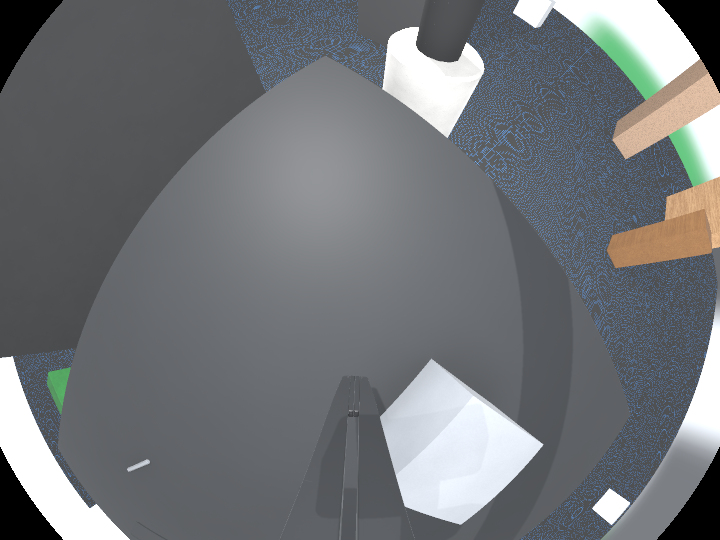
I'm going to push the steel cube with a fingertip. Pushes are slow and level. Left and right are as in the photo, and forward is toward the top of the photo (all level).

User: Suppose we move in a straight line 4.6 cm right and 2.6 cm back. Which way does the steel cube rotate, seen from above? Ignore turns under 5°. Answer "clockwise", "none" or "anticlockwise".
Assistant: clockwise
